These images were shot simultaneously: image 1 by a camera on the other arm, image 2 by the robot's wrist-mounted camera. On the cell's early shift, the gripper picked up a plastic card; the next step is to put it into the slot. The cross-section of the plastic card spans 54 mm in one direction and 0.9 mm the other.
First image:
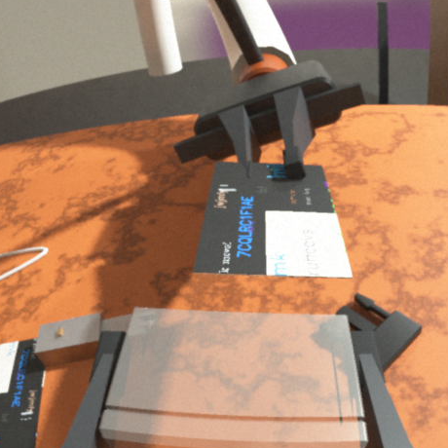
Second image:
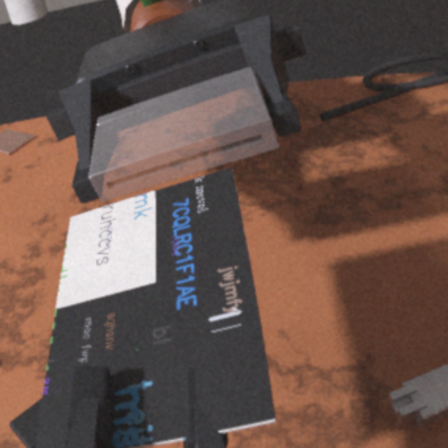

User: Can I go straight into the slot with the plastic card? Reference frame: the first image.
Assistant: Not yet. Move the plastic card 10.5 mm left and 4.2 mm away from the camera. Then push it straight in.
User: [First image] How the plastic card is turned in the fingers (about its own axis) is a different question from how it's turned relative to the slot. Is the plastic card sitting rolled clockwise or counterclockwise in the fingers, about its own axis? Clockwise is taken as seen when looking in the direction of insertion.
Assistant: Counterclockwise
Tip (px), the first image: (273, 275)
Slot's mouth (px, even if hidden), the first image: (239, 325)
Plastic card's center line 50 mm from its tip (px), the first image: (270, 199)
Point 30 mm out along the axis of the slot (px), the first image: (243, 263)
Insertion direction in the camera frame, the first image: [-0.05, 0.62, -0.78]
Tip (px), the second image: (149, 193)
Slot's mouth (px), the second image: (182, 161)
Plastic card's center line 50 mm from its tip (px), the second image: (148, 315)
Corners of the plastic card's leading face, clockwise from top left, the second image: (74, 215), (227, 168), (228, 170), (75, 217)
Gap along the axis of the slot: 18.6 mm
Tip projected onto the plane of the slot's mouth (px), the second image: (149, 160)
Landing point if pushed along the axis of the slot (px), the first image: (274, 316)
